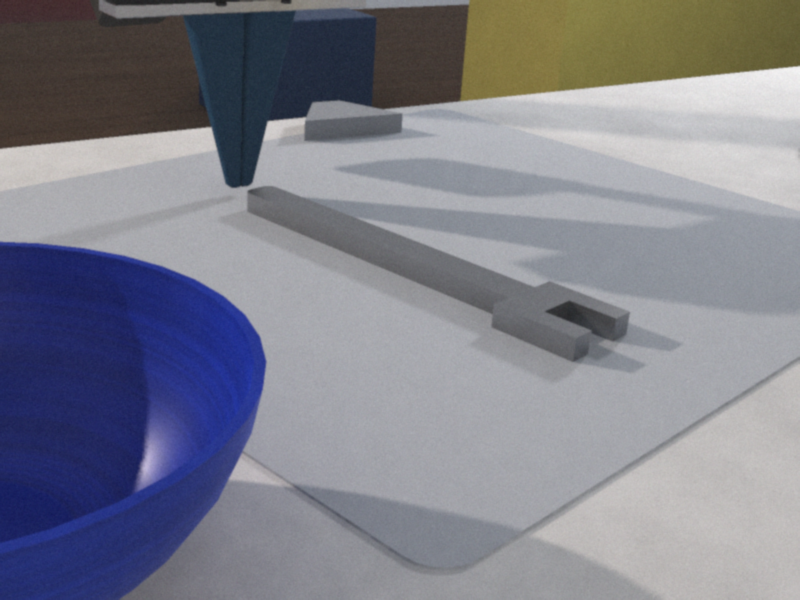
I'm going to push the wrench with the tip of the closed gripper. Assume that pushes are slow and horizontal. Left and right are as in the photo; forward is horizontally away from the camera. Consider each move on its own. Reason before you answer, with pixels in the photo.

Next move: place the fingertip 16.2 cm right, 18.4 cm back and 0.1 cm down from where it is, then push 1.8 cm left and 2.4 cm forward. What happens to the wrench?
Center of mass: (423, 264)
Path: (621, 373) to (561, 340)
The line of the push goes through the center of mass.
That leaves almost no lever to turn it.
Answer: It slides along with almost no turn.

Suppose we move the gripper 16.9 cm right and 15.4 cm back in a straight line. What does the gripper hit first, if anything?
Path of the gripper's tip: (239, 185) to (625, 336)
Height above the table: 0.5 cm to 0.5 cm
After 1.8 cm, a finger hits the wrench at (268, 186).
Answer: The wrench

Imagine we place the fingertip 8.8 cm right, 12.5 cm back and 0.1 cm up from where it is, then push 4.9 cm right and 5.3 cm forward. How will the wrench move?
Center of mass: (423, 264)
Path: (415, 292) to (521, 252)
Looking along the push, its line passes 1.9 cm right of the center of mass.
Pushing on the right turns it counterclockwise.
Answer: It slides, and turns counterclockwise by about 30° (seen from above).

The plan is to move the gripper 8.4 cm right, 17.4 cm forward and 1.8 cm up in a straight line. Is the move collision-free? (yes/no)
Path of the gripper's tip: (239, 185) to (404, 85)
Height above the table: 0.5 cm to 2.2 cm
Nothing is in the way.
Answer: yes

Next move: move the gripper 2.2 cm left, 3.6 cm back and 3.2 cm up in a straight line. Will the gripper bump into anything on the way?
Path of the gripper's tip: (239, 185) to (181, 140)
Height above the table: 0.5 cm to 3.7 cm
Nothing is in the way.
Answer: No
